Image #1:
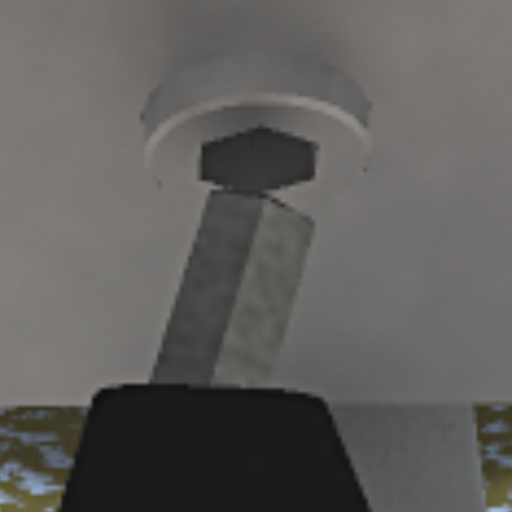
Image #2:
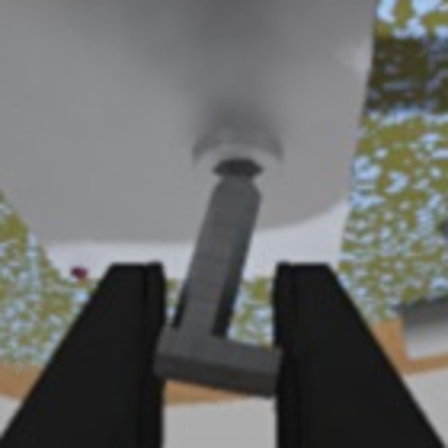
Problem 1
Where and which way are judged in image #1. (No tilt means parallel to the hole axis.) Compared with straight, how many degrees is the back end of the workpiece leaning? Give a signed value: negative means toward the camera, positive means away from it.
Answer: +9°
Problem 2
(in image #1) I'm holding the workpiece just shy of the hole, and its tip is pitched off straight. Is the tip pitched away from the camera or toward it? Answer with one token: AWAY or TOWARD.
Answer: TOWARD
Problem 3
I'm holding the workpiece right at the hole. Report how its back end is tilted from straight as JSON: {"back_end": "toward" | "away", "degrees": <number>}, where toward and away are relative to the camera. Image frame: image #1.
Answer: {"back_end": "away", "degrees": 9}
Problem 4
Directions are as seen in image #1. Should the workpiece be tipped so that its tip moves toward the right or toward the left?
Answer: Its tip should move toward the left.
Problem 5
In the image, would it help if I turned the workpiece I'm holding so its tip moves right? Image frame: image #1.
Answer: No
